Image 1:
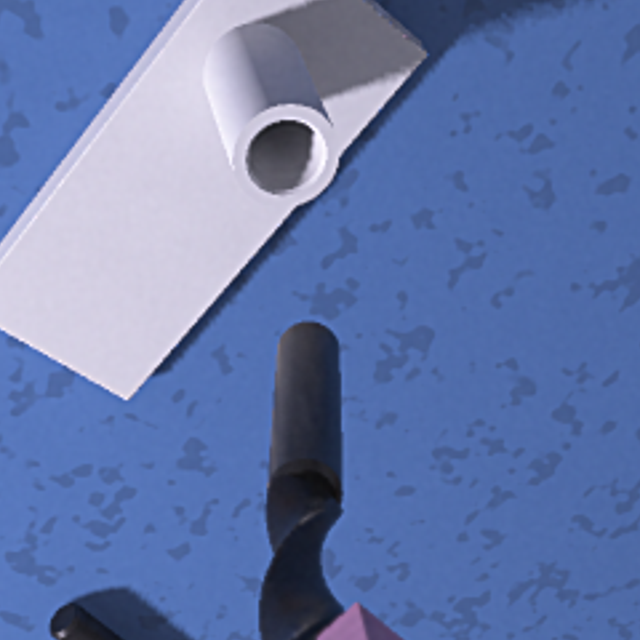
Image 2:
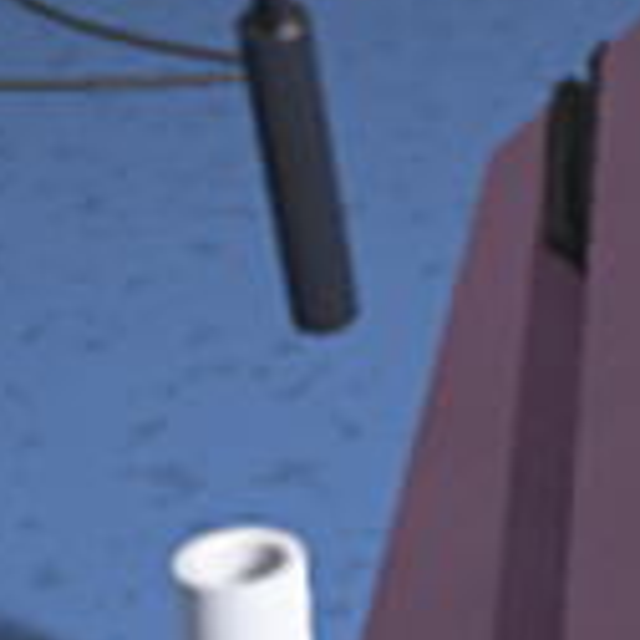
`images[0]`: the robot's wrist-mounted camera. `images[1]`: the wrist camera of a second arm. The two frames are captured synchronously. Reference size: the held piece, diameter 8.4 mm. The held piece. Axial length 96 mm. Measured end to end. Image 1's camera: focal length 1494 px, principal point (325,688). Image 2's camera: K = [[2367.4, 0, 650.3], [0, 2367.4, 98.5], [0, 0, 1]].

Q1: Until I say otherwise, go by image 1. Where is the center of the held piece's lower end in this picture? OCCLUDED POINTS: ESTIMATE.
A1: (308,349)
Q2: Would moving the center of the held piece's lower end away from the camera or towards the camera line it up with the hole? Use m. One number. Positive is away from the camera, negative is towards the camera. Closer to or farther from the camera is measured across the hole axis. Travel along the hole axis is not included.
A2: -0.0105
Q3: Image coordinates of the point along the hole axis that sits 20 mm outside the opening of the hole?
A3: (315,231)
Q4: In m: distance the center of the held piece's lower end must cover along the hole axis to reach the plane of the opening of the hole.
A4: 0.0289 m
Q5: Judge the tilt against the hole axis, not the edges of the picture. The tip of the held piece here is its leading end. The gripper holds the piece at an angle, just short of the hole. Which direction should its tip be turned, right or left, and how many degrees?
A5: Left, 7 degrees
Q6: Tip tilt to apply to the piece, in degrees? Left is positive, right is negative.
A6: +7°
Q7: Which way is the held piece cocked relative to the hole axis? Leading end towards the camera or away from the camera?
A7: Away
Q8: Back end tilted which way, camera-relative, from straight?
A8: Toward the camera.
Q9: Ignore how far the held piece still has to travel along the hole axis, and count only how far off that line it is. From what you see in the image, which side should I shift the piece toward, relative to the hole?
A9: The right
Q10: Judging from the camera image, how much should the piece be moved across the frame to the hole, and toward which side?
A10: 6.2 mm toward the right
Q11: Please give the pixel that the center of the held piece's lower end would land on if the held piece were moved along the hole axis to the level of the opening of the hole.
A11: (268,235)
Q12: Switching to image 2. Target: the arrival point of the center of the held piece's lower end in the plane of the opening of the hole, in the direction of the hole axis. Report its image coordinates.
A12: (336,537)
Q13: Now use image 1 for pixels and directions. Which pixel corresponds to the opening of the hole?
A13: (286,157)
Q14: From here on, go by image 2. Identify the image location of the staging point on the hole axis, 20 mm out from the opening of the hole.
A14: (229,406)
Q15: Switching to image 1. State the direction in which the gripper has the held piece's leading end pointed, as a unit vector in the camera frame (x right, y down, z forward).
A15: [0.00, -0.56, 0.83]
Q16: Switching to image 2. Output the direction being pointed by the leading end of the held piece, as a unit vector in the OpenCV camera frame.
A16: [0.06, 0.81, 0.58]
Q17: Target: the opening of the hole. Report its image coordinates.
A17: (239,558)
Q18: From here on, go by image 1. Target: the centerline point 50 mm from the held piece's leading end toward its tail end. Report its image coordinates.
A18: (304,526)
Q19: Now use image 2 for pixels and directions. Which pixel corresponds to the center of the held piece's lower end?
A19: (325,318)
